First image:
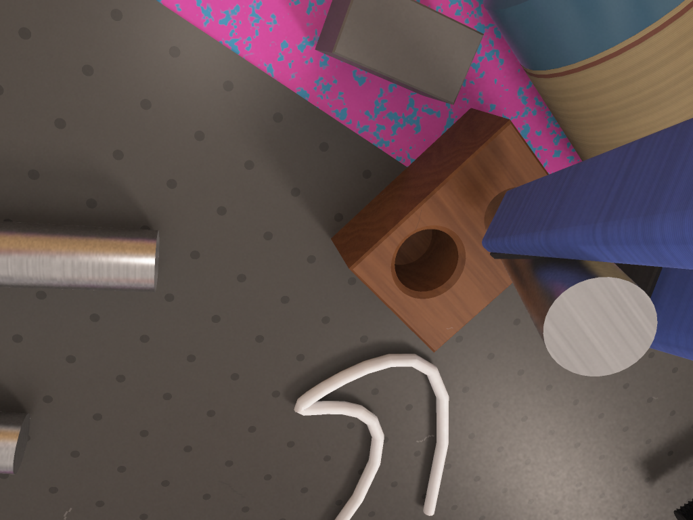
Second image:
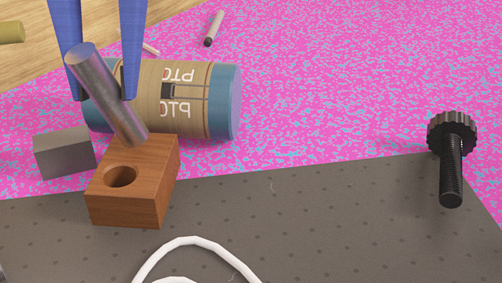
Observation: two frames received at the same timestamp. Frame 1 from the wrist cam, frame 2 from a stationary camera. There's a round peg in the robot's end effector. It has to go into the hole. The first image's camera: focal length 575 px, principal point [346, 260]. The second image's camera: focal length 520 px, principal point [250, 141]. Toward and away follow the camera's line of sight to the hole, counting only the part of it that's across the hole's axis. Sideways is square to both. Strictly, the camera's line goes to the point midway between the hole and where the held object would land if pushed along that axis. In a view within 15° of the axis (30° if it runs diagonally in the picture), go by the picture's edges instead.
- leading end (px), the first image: [517, 218]
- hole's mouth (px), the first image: [428, 263]
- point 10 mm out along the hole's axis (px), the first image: [439, 274]
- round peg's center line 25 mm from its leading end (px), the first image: [534, 241]
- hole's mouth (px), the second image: [119, 174]
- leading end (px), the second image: [135, 137]
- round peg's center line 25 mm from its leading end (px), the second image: [120, 114]
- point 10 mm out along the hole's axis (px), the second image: [116, 163]
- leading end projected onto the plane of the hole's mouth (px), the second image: [137, 147]
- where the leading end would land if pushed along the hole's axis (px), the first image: [503, 210]
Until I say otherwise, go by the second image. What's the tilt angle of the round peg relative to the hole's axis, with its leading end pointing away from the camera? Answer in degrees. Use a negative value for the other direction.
5
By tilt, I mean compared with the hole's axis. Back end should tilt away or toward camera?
away
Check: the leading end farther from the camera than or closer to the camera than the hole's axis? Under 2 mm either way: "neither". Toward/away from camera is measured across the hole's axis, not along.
farther
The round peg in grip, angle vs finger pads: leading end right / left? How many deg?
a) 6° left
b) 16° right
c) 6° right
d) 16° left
b
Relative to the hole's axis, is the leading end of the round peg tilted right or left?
right
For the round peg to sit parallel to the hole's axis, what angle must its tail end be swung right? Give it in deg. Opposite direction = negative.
17
